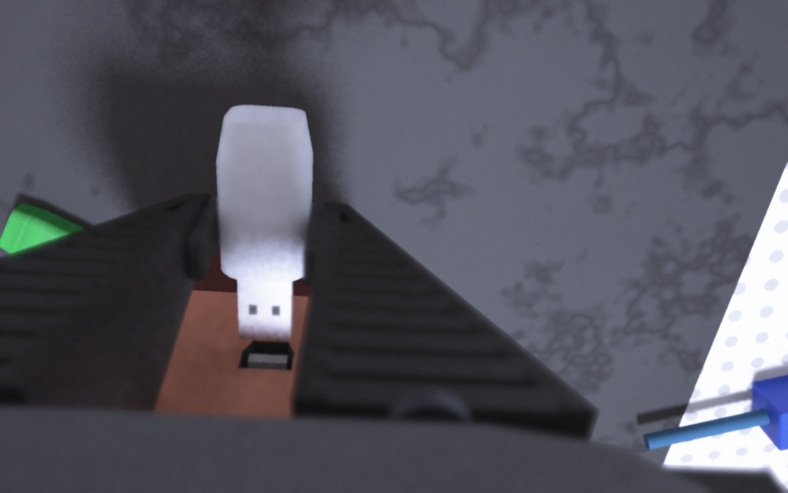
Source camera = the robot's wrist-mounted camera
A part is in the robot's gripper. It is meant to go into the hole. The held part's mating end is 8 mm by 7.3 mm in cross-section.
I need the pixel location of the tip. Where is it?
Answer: (267, 328)
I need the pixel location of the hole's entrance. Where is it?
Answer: (267, 354)
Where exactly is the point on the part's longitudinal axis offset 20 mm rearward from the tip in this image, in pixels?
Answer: (266, 215)
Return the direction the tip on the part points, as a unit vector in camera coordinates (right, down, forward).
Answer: [-0.08, 0.90, 0.44]
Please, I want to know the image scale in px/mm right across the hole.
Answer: 6.1
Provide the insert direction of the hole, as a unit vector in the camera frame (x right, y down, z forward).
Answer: [-0.09, 0.89, 0.44]
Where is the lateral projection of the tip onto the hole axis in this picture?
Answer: (268, 327)
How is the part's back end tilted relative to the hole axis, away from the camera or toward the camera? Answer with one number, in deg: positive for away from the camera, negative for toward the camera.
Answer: 0
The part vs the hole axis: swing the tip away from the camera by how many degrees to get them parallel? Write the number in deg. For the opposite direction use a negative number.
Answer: 0
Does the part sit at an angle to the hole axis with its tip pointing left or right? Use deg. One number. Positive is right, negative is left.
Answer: +1
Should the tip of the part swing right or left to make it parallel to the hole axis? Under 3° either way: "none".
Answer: none
